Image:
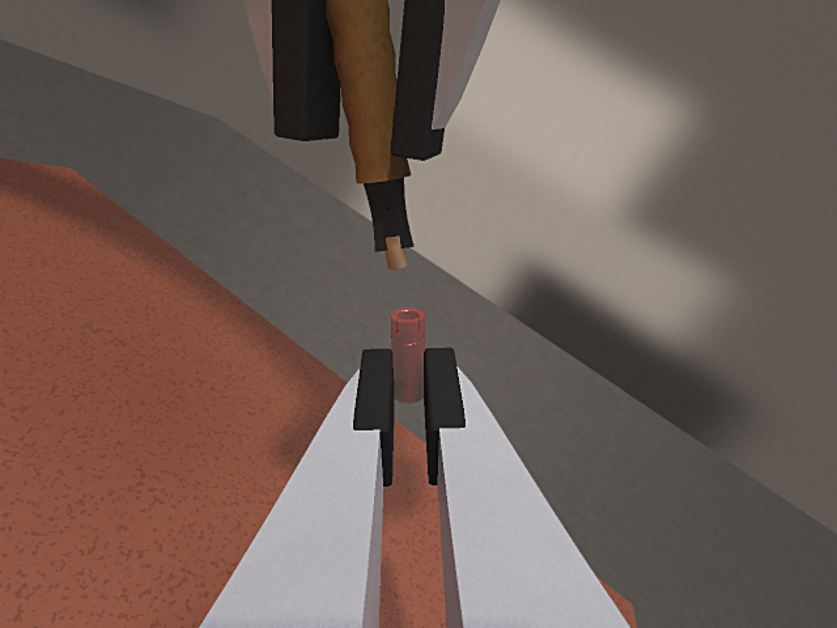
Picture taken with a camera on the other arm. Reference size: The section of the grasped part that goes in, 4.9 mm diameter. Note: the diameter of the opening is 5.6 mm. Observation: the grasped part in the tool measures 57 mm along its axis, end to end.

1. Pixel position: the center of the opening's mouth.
(407, 315)
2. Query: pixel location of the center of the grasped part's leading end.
(397, 267)
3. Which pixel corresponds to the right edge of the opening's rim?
(418, 314)
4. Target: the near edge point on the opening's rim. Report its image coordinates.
(408, 319)
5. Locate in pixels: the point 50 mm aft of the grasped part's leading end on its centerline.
(360, 29)
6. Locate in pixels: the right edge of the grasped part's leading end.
(407, 265)
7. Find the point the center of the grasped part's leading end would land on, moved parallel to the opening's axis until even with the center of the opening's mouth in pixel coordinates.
(398, 310)
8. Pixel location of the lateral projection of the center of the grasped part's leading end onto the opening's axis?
(407, 270)
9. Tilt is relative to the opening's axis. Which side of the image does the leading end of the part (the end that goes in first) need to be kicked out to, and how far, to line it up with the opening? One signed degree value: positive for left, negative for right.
7°
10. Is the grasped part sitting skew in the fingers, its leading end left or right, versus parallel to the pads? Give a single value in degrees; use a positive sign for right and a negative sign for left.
15
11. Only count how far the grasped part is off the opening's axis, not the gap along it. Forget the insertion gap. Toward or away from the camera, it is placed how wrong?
Too far away from the camera
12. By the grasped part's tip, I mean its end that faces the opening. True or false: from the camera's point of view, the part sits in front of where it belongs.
False
